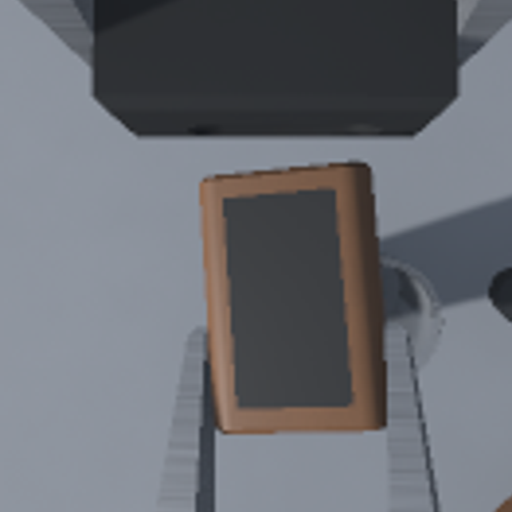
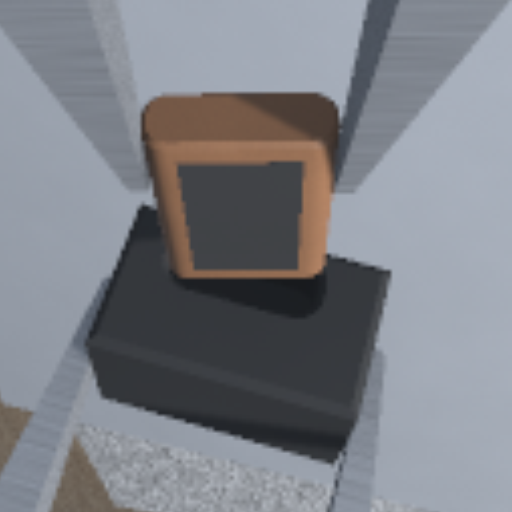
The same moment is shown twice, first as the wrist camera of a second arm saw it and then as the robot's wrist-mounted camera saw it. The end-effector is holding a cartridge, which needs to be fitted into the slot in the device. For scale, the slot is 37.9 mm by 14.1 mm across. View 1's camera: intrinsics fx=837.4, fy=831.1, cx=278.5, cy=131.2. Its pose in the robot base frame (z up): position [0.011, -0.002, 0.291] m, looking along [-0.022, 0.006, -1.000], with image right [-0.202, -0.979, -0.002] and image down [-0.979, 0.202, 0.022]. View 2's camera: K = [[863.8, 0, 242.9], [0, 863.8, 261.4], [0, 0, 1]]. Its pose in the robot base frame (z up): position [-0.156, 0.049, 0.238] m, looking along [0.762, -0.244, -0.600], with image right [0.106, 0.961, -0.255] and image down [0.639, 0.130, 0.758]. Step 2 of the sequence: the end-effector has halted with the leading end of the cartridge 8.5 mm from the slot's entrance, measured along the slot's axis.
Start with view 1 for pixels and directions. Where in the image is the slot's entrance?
(284, 131)
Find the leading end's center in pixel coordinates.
(284, 171)
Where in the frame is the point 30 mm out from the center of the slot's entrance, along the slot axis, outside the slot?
(284, 273)
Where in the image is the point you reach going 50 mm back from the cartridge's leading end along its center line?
(302, 413)
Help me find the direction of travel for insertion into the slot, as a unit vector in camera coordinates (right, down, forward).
[0.00, -0.99, 0.15]
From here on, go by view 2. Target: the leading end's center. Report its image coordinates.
(246, 256)
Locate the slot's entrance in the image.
(244, 272)
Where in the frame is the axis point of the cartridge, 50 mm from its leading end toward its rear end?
(240, 126)
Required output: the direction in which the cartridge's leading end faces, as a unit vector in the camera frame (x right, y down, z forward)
[0.03, 0.48, 0.88]
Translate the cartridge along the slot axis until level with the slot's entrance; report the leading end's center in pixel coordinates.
(244, 272)
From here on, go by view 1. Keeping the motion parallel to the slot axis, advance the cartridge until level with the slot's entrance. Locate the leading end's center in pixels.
(284, 131)
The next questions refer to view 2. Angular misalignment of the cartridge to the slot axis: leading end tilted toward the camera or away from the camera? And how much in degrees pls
Toward, 1°
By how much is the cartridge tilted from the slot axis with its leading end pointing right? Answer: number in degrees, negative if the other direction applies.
4
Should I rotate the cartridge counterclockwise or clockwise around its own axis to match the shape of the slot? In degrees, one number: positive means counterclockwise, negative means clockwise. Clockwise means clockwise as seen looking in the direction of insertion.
-15
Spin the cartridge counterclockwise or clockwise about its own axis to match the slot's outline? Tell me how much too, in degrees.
Clockwise, 15°
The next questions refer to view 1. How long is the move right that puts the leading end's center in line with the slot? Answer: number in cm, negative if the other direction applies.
0.0
